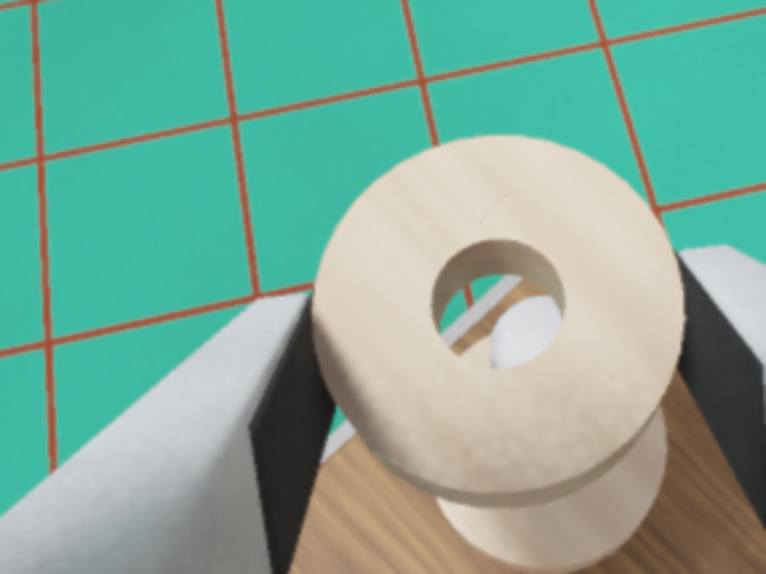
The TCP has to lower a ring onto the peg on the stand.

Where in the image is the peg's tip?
(546, 351)
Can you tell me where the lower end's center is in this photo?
(501, 333)
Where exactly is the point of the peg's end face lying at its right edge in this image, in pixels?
(604, 348)
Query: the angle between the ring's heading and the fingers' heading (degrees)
35°
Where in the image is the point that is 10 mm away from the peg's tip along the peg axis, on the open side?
(547, 325)
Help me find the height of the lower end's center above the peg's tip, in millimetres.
4.0 mm
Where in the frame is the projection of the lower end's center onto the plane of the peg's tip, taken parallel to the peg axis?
(502, 343)
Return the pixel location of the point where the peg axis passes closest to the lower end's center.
(547, 341)
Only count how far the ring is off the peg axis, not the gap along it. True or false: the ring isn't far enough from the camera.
False
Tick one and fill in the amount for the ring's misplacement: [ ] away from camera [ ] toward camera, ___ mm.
Away from camera, 1.2 mm
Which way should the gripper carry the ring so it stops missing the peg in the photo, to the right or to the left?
It should carry it to the right.
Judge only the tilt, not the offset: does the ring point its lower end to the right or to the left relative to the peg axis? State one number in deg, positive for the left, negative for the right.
0
